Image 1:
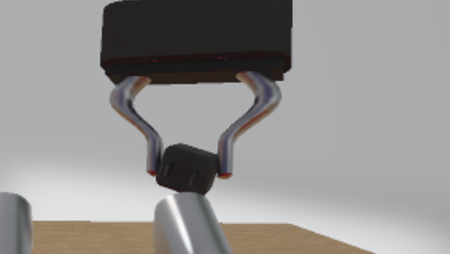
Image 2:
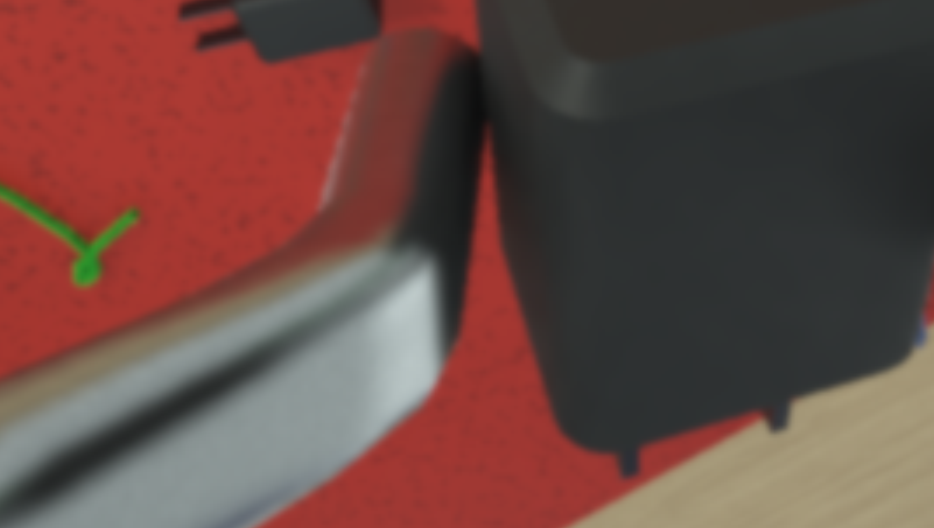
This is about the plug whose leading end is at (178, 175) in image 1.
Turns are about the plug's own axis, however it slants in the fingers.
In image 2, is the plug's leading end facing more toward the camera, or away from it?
away
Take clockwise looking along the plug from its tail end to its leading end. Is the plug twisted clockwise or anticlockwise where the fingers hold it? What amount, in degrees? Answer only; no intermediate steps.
17 degrees anticlockwise
